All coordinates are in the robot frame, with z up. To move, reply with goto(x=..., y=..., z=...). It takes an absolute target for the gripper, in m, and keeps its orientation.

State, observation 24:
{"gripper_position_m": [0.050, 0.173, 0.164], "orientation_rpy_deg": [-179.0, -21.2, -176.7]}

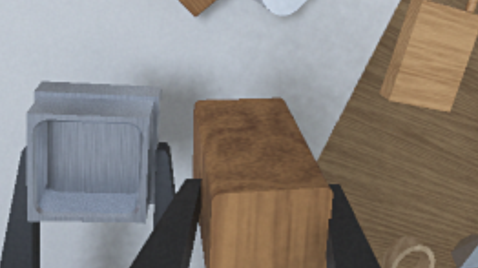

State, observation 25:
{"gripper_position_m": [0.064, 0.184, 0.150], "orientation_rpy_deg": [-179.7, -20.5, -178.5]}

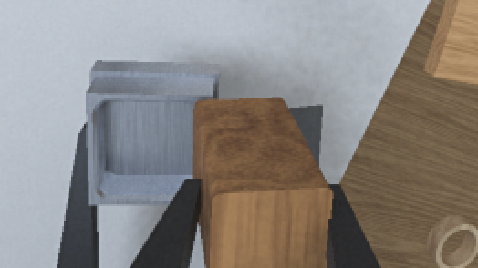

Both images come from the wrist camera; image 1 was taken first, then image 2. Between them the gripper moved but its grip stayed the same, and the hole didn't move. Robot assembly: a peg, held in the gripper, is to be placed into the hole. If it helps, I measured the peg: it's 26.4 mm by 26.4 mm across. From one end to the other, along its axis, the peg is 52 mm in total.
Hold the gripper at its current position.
goto(x=0.064, y=0.184, z=0.150)
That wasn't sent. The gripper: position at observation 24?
[0.050, 0.173, 0.164]
